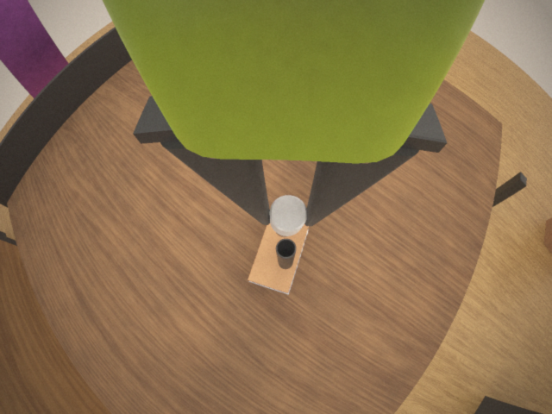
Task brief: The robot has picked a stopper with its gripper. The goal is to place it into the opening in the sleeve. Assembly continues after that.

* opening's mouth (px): (286, 248)
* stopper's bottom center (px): (283, 228)
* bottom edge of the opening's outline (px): (286, 257)
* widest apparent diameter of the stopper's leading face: 18 px
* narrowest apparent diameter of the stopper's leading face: 18 px
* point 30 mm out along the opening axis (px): (286, 240)
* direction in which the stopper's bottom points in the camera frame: [-0.02, 0.27, 0.96]
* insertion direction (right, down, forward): [0.03, 0.36, 0.93]
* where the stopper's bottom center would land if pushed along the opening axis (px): (284, 240)

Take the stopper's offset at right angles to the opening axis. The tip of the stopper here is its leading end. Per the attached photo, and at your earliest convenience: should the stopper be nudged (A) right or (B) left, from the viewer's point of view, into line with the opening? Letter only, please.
A

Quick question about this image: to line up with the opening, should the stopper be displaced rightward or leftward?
It should be displaced rightward.

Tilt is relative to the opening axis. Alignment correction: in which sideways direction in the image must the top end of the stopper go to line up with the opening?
Left

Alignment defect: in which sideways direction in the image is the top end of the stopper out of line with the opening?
Right

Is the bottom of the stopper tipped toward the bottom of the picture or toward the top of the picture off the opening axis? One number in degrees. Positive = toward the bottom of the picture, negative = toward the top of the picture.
-5.5

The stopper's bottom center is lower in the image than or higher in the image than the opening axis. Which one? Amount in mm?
7.0 mm higher

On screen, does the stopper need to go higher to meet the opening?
No
